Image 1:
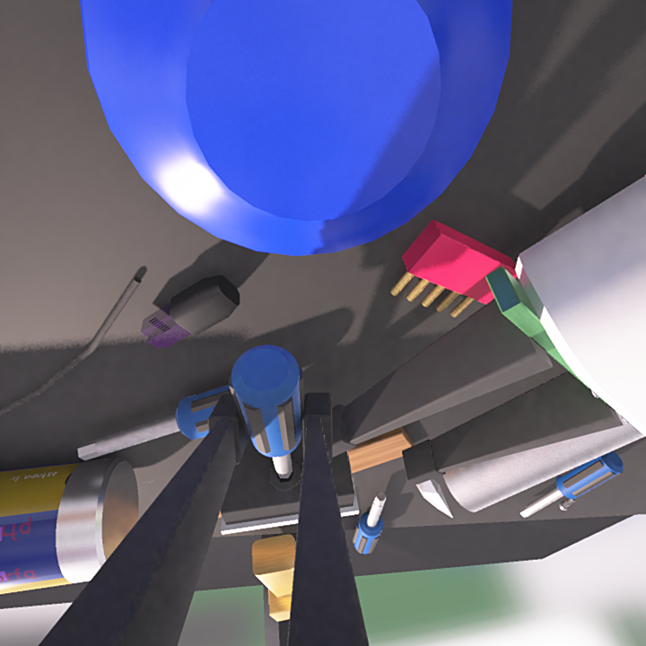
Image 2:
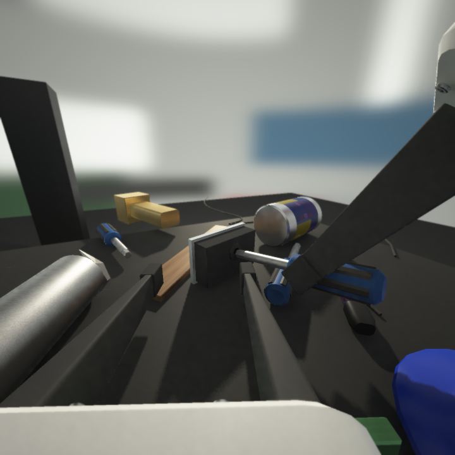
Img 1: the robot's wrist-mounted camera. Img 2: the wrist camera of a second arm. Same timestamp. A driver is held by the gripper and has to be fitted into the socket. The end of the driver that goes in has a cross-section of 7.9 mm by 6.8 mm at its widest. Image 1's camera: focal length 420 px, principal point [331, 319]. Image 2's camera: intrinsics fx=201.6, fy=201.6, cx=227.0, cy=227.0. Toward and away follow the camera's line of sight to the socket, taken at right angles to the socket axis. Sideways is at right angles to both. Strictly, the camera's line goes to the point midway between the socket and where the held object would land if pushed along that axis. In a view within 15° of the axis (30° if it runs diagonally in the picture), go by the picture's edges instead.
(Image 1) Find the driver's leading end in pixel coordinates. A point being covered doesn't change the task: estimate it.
[284, 471]
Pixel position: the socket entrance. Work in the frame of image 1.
[284, 473]
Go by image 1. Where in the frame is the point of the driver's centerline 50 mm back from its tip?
[277, 437]
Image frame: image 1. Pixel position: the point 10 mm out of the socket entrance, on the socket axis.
[283, 465]
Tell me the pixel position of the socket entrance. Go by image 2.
[236, 252]
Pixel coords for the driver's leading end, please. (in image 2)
[237, 253]
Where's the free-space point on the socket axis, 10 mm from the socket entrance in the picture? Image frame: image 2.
[244, 255]
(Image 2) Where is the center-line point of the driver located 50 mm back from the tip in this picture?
[286, 265]
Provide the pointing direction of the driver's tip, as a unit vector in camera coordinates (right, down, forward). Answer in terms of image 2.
[-0.69, -0.09, 0.71]
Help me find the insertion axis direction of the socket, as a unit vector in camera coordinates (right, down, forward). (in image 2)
[-0.70, -0.24, 0.67]
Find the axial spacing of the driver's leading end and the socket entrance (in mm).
1.8 mm
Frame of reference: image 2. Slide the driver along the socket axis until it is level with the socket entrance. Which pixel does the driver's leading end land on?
[236, 252]
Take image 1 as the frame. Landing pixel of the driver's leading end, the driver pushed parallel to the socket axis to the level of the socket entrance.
[284, 472]
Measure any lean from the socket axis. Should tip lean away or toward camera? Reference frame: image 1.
toward
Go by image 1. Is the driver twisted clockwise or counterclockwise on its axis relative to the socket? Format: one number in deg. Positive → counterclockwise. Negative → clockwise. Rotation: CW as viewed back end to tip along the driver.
-7
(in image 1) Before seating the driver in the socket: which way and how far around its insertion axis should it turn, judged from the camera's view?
counterclockwise 7°
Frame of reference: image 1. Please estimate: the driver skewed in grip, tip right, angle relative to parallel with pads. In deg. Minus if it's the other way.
-2
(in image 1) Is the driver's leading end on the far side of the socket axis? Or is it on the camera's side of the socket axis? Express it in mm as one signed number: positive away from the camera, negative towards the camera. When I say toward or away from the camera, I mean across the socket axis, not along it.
0.7
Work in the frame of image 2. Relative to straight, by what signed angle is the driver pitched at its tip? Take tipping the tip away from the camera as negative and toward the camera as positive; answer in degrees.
-5°
